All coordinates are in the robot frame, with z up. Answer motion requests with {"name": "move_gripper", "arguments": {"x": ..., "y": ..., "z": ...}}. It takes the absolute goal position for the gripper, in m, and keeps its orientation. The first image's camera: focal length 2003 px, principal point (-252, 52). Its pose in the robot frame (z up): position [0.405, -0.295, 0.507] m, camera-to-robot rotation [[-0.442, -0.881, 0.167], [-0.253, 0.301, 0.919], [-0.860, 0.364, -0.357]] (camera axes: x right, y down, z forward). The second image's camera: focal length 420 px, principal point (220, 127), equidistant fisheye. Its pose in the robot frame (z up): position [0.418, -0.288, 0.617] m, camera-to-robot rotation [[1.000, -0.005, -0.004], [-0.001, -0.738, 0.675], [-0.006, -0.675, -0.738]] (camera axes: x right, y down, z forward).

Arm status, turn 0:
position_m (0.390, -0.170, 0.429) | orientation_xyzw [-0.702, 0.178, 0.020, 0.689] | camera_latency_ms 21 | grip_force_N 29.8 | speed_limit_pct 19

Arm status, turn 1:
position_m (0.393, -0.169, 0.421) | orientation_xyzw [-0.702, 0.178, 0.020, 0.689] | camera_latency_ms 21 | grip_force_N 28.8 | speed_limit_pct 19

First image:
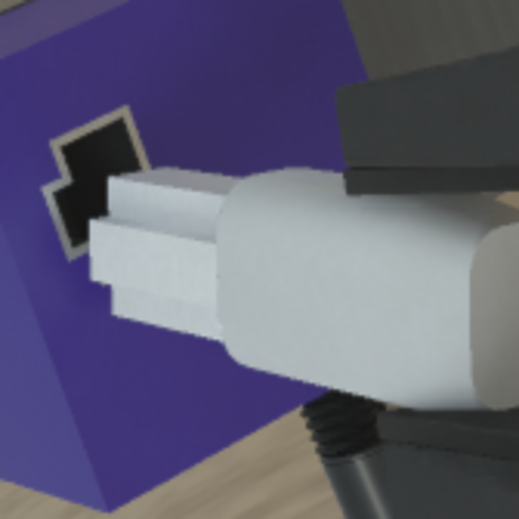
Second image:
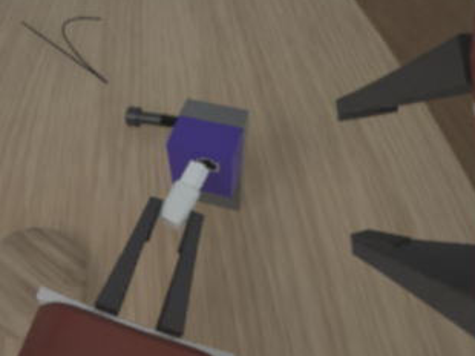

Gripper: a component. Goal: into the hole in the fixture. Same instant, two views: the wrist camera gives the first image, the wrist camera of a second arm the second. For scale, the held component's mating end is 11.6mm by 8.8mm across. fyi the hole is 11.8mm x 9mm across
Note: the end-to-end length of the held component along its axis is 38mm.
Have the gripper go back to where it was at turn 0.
{"name": "move_gripper", "arguments": {"x": 0.390, "y": -0.170, "z": 0.429}}
